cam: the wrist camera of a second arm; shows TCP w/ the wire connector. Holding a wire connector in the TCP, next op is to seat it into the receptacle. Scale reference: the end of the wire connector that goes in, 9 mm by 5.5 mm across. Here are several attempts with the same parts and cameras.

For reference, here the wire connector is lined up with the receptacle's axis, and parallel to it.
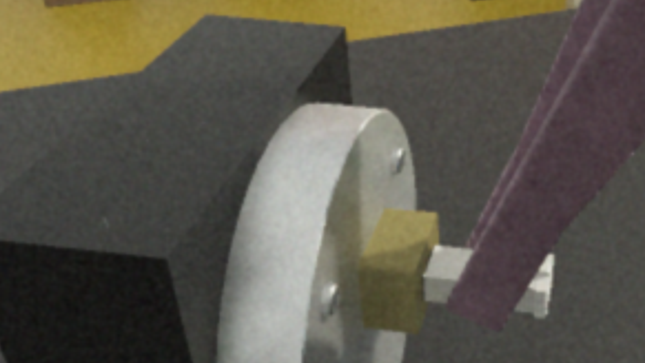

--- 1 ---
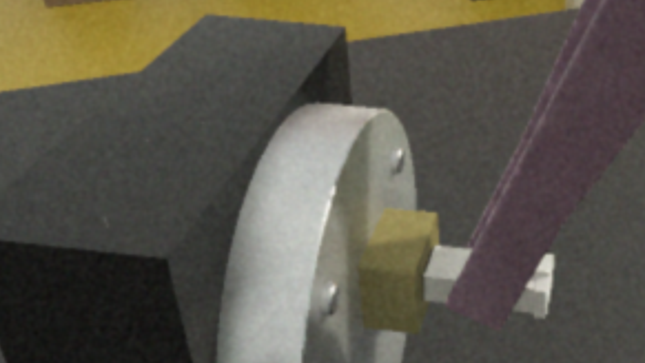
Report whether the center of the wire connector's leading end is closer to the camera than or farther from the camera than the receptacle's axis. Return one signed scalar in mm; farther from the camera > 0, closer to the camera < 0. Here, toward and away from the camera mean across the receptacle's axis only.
0.1
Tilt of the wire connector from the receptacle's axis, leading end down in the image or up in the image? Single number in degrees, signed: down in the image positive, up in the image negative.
-0.2
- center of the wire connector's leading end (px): (429, 272)
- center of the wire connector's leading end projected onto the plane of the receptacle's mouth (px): (428, 272)

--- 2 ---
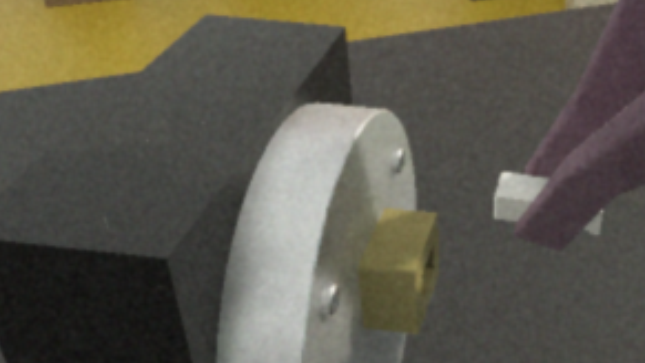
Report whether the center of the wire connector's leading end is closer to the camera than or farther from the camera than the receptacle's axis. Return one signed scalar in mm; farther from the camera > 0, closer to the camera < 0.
23.6
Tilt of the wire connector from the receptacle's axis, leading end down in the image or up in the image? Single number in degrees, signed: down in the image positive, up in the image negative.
-1.1
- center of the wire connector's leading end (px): (497, 195)
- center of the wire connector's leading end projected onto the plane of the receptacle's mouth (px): (458, 191)

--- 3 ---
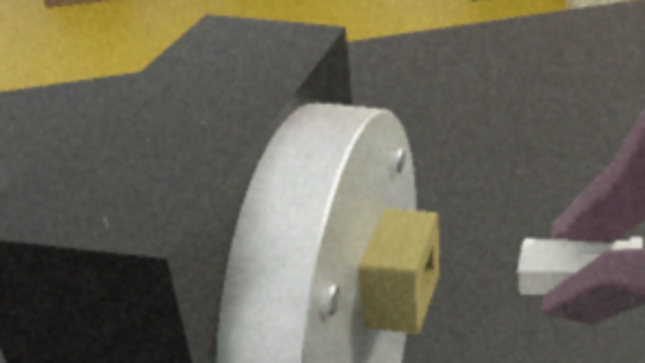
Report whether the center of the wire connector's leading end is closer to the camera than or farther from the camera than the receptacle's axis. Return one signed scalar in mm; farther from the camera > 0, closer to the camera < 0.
3.6
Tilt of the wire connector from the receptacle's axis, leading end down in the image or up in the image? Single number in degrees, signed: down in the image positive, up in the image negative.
4.8
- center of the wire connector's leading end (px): (521, 266)
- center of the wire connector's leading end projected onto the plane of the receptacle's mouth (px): (433, 256)

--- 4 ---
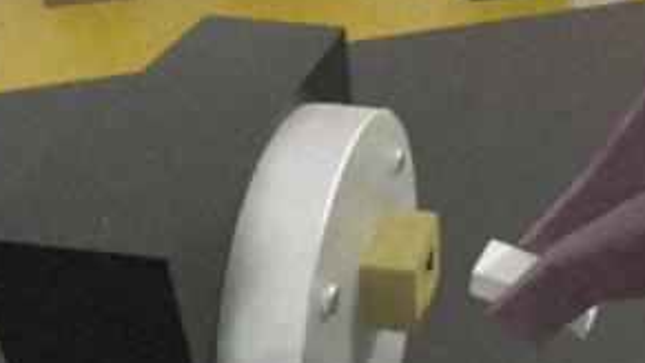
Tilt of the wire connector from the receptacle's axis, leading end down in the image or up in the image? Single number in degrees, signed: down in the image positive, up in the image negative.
-12.7
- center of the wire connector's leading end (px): (480, 266)
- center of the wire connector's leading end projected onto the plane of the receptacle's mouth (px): (429, 260)

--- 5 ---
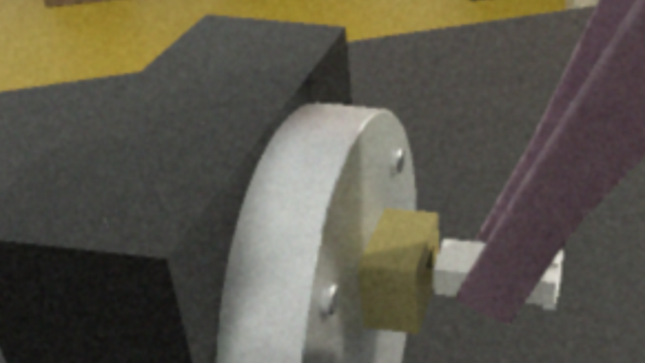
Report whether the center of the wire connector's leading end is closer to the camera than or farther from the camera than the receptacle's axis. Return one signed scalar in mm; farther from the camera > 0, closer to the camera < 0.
0.8
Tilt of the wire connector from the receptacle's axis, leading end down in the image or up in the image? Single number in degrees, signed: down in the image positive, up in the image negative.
0.8
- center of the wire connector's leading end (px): (438, 266)
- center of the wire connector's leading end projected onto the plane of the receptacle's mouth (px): (429, 265)

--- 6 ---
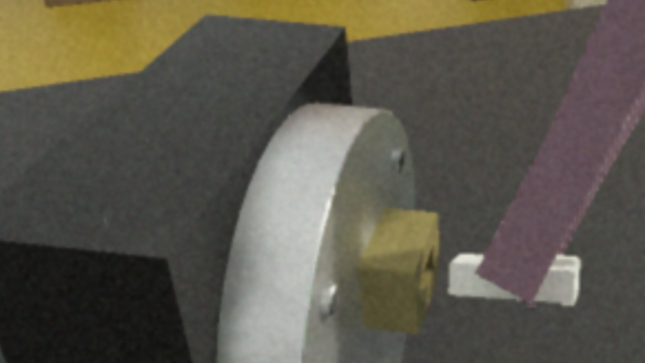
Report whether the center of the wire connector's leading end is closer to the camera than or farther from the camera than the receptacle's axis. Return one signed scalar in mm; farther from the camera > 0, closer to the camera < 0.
-1.9
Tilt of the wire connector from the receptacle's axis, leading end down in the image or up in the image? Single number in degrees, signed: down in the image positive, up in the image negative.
2.2
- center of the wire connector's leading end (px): (453, 273)
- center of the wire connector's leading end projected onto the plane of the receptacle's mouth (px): (426, 270)

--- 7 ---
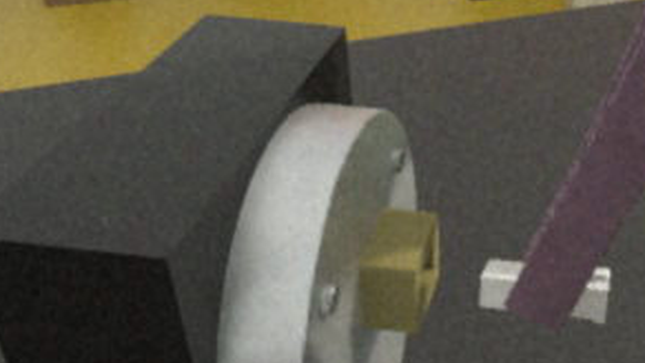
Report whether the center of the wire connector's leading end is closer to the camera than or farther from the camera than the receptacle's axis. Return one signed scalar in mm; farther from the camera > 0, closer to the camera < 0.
-1.3
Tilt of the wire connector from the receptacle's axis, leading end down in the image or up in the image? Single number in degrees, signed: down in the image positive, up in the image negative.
0.0
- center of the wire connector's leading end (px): (484, 282)
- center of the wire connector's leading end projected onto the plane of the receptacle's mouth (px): (426, 275)
